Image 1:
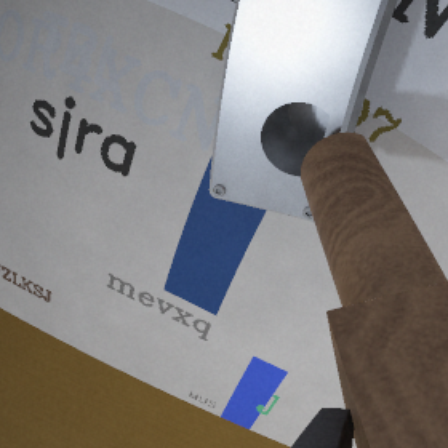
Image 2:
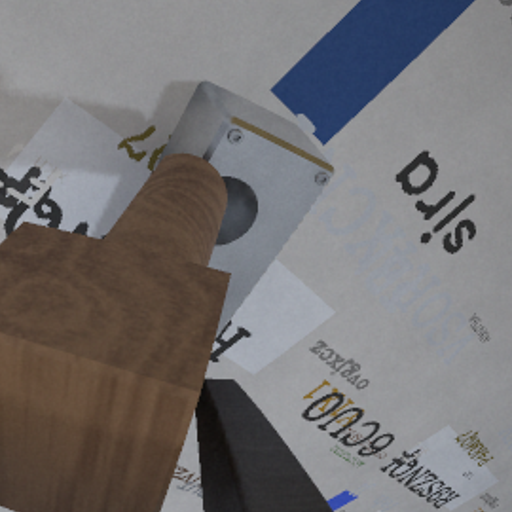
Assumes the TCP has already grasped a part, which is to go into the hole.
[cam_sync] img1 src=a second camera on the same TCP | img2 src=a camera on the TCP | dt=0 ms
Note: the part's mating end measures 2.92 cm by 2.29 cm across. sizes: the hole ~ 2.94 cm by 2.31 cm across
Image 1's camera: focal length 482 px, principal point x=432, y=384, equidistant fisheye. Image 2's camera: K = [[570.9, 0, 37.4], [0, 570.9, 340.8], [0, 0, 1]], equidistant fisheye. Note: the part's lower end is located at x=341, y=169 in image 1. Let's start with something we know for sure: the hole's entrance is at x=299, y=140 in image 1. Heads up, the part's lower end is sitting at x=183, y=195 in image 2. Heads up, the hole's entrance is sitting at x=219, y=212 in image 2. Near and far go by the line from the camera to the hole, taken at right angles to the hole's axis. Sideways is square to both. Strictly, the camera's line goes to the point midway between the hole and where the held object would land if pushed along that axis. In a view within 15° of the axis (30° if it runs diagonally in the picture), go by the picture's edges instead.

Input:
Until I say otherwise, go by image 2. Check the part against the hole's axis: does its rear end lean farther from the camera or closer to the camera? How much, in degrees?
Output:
19° closer
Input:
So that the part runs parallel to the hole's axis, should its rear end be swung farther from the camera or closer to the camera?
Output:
farther
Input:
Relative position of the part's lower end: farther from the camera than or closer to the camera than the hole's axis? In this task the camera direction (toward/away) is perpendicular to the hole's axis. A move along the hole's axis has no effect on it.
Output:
closer
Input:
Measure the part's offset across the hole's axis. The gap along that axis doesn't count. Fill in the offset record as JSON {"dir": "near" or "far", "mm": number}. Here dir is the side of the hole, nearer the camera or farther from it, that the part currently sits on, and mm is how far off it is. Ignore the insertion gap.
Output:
{"dir": "near", "mm": 16.3}
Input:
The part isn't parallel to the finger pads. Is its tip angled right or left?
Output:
right
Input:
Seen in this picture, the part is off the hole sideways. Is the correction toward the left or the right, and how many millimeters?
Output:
Toward the right, 9.0 mm
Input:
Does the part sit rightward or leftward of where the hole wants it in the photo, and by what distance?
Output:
Leftward, 9.0 mm
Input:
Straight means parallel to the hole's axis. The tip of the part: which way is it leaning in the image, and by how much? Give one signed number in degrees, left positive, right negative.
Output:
-16°
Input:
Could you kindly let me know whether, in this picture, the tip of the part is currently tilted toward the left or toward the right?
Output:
The tip is tilted toward the right.
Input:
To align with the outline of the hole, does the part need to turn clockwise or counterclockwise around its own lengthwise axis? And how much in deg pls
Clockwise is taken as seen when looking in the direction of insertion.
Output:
18° clockwise
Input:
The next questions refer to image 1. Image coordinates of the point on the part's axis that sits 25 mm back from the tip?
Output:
x=359, y=207
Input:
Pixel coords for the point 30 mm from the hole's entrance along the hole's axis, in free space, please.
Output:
x=273, y=174
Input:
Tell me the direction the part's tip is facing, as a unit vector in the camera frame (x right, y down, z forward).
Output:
[-0.35, -0.79, 0.51]
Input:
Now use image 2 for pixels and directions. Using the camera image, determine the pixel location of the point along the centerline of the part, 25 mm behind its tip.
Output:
x=169, y=223
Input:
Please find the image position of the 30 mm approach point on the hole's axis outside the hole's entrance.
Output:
x=241, y=263
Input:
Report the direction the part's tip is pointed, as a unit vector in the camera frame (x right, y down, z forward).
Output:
[0.39, -0.55, 0.74]
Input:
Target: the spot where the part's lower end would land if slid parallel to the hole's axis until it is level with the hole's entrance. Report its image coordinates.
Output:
x=179, y=185
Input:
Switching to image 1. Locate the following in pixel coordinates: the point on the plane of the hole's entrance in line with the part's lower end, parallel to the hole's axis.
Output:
x=345, y=162
